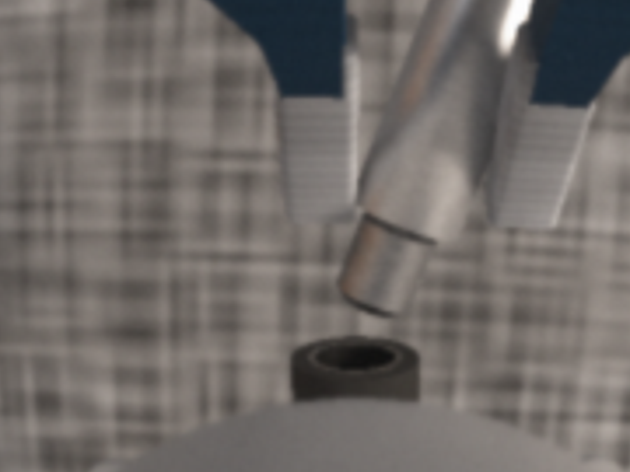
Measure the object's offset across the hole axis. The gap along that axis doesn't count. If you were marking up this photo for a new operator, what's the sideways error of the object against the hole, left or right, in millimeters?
Right, 2.0 mm
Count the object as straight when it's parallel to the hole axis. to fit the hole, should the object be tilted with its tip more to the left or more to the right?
right
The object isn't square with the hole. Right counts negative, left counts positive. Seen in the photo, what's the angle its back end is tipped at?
-21.0°
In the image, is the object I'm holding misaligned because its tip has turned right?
No
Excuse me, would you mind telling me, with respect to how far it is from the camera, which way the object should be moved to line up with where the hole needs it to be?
Nearer the camera
